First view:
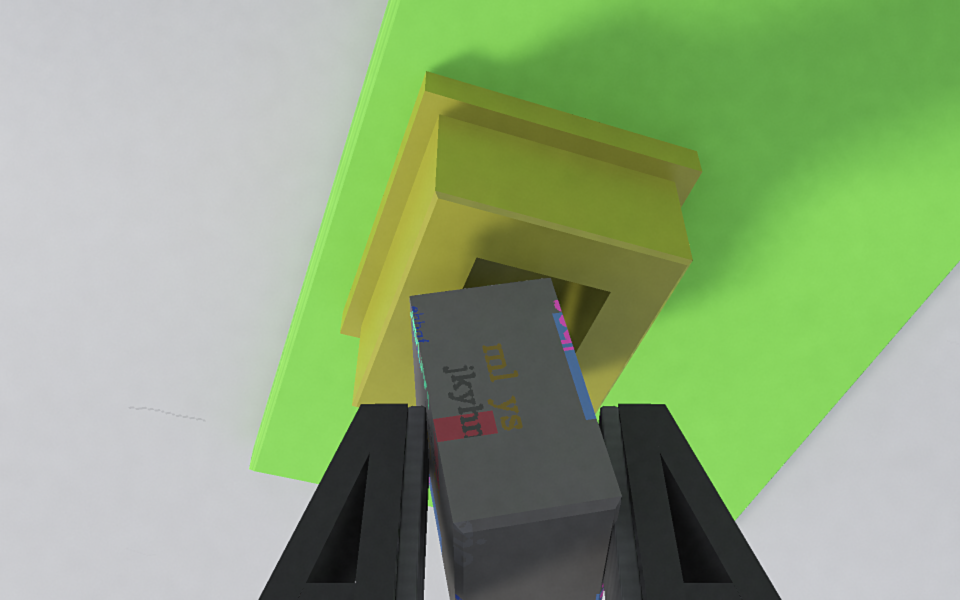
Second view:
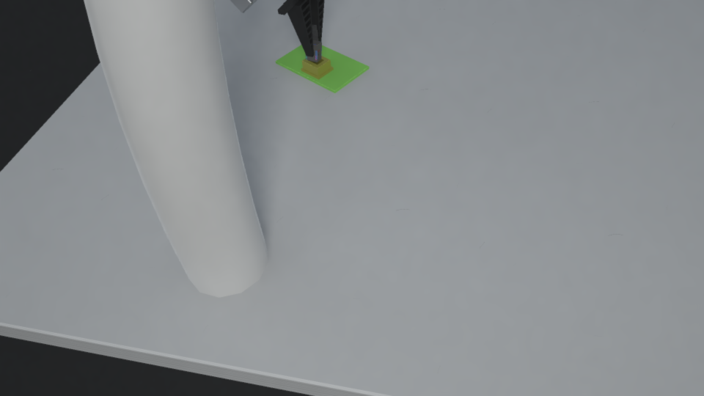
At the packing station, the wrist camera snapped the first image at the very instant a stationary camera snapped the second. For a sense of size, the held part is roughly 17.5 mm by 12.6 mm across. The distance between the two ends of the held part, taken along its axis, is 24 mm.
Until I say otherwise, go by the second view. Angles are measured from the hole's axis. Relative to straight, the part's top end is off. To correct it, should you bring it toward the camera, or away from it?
toward
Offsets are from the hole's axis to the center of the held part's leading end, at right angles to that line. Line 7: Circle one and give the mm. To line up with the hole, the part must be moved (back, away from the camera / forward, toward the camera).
Back, away from the camera, 1.7 mm
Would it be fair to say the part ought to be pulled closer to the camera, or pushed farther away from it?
pushed
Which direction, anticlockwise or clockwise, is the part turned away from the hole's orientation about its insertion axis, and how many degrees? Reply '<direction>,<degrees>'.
anticlockwise,19
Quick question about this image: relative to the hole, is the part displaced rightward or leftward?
It's displaced leftward.
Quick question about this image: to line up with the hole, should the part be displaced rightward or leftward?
It should be displaced rightward.
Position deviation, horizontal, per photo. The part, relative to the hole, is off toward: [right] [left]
Left
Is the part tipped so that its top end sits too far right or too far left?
right
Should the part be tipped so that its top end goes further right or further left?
left
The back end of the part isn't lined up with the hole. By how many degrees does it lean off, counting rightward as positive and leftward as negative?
+9°
